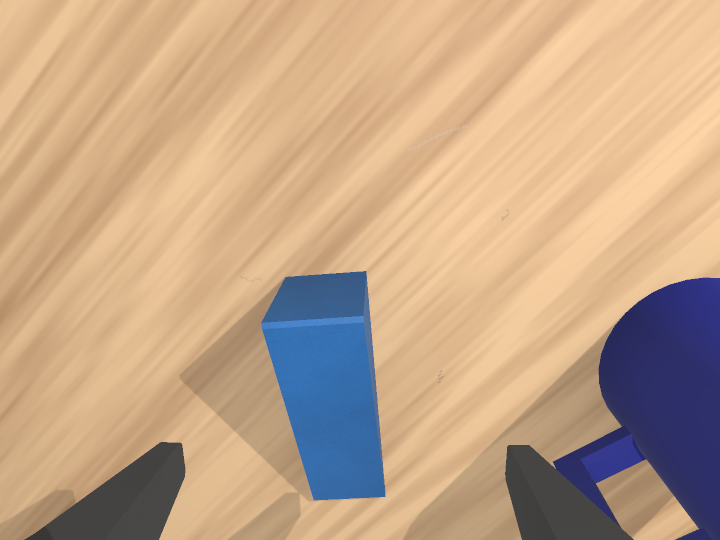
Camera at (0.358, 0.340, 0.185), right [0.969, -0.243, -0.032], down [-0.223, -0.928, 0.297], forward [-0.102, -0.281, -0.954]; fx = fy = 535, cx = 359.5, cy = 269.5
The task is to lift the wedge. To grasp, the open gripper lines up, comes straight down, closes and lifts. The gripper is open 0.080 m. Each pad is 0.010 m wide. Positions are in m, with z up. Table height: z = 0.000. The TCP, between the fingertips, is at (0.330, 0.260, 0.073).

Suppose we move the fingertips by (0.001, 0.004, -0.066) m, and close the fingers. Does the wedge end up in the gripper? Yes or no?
Yes
